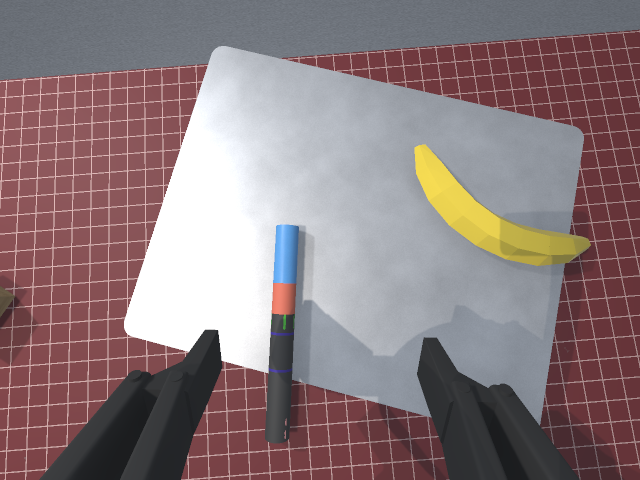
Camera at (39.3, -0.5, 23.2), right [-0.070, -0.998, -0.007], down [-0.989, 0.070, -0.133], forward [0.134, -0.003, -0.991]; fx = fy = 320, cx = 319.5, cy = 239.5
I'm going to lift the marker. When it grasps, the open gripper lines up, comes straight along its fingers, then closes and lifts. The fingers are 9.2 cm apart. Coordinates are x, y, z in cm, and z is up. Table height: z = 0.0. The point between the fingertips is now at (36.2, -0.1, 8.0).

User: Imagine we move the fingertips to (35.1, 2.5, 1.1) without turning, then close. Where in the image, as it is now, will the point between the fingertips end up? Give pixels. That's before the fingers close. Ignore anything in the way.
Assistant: (282, 349)

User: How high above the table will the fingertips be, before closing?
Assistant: 1.1 cm

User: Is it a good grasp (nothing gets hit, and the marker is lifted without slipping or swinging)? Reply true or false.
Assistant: true
